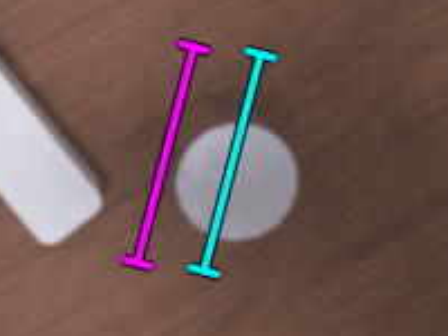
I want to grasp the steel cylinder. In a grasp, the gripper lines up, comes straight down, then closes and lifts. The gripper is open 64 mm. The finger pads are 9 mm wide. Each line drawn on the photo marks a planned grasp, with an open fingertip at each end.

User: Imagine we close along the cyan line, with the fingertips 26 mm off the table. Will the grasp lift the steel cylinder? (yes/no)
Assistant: yes
